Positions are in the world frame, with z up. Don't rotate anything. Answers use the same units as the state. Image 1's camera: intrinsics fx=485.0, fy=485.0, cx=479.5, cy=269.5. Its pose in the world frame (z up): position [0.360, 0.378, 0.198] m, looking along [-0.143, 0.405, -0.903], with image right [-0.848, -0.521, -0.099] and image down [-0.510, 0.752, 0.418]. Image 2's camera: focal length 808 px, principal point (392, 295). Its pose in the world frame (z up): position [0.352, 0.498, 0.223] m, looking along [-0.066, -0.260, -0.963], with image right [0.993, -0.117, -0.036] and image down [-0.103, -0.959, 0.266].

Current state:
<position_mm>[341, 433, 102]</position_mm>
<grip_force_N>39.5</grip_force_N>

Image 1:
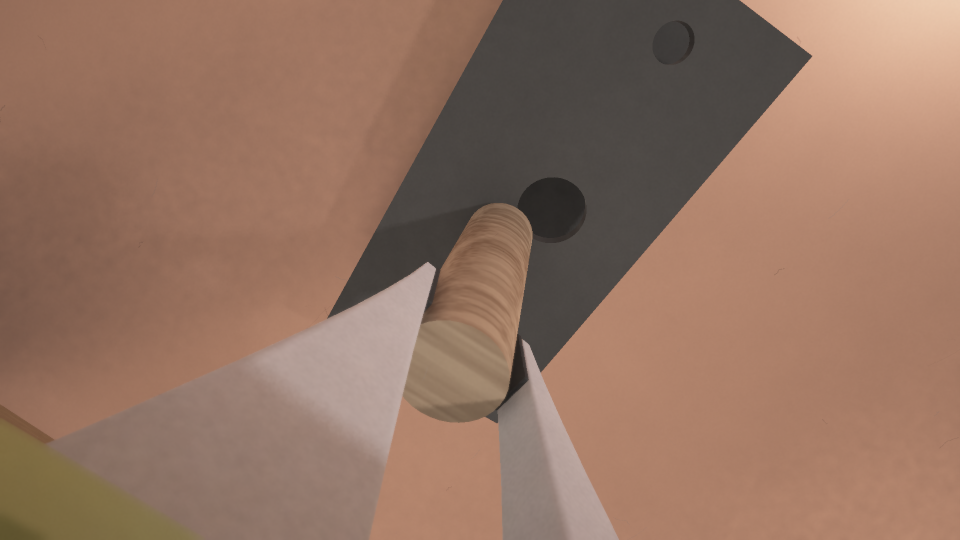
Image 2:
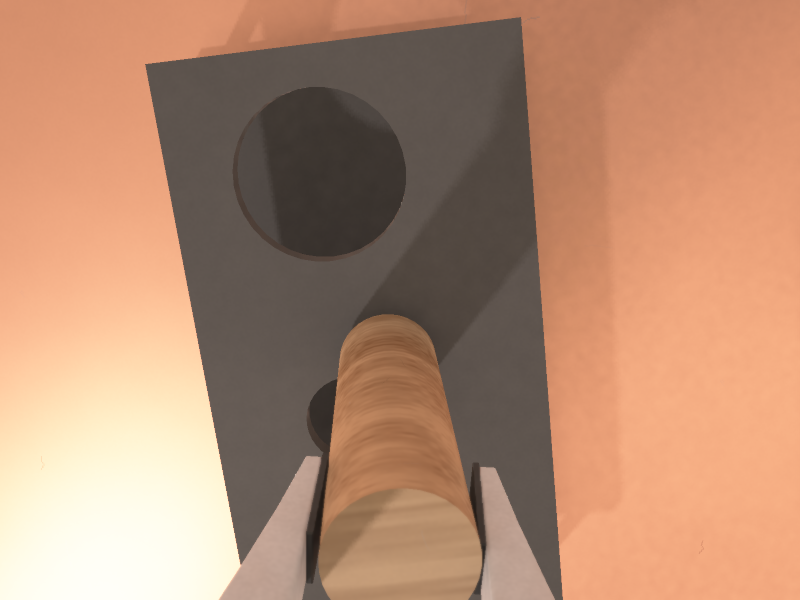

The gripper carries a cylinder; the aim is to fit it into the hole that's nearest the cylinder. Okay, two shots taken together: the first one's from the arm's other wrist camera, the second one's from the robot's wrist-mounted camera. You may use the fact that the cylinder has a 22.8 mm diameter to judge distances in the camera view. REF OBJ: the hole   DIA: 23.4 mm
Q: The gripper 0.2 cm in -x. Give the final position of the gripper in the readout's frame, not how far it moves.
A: [339, 433, 102]

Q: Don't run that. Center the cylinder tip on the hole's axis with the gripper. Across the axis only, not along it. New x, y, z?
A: [330, 417, 102]
